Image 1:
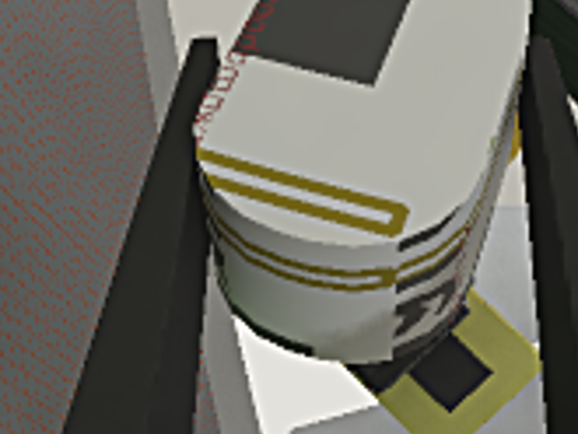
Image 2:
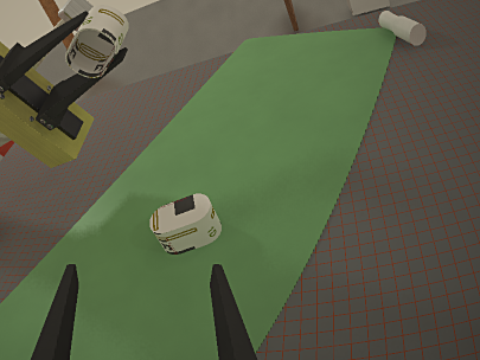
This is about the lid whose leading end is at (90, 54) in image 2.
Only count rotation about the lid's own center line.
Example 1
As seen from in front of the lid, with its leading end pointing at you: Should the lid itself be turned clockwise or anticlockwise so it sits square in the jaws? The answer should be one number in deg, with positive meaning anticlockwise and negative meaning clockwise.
-18
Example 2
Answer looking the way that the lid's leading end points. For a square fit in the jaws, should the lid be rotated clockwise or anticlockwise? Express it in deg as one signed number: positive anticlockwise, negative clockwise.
18
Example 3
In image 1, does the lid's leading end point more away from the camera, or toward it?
Away
